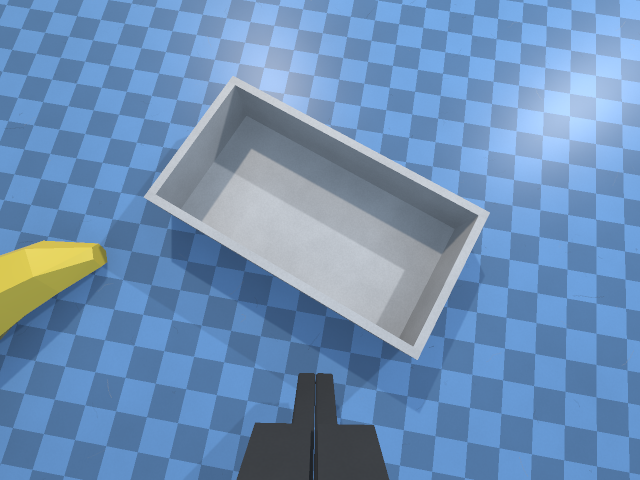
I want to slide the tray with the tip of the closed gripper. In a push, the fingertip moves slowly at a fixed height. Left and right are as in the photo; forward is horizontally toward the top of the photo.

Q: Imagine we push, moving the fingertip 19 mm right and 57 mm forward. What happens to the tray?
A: It slides, and turns counterclockwise by about 20° (seen from above).
